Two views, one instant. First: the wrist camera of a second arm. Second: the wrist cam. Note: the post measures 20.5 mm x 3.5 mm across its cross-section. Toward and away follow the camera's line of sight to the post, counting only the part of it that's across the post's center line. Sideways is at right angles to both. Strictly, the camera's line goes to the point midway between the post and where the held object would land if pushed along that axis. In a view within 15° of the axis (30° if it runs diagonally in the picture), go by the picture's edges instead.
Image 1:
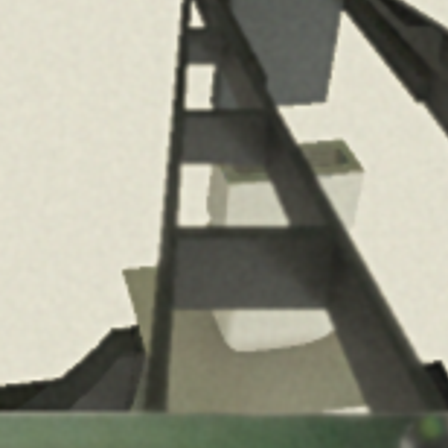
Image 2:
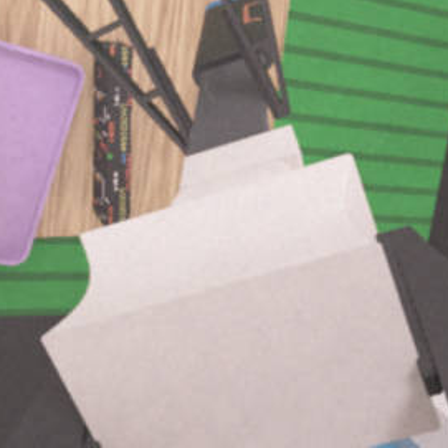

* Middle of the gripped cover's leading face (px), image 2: [242, 156]
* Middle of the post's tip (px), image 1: [268, 100]
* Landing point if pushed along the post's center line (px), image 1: [297, 106]
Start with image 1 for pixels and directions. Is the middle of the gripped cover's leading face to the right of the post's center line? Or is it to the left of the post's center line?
Right
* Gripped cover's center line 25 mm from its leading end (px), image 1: [270, 266]
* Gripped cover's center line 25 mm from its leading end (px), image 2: [242, 218]
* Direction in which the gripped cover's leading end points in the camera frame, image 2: [0.03, -0.32, 0.95]
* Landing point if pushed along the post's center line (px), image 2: [242, 134]
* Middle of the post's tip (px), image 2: [228, 146]
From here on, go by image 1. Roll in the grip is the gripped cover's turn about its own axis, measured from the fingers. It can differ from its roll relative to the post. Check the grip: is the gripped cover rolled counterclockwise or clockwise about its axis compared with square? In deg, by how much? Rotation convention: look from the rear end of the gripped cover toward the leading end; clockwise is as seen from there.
0°
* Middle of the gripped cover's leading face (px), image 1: [288, 160]
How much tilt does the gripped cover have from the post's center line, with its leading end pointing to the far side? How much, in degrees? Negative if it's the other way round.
-1
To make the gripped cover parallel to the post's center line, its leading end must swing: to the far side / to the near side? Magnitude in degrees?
1° to the far side
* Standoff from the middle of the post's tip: 11.5 mm
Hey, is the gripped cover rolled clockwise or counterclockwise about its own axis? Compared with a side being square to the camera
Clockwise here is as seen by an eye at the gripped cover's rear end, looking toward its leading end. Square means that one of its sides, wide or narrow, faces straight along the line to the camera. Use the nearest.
Clockwise
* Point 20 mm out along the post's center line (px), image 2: [225, 187]
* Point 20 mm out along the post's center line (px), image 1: [255, 192]
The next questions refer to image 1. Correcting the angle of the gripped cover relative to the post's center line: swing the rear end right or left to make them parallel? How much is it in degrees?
1° right
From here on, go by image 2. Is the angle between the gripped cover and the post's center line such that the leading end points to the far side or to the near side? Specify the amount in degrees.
1° to the near side
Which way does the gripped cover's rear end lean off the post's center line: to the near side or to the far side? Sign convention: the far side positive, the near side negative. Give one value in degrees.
1
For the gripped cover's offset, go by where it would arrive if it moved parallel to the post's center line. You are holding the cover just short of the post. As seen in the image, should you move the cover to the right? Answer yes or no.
No
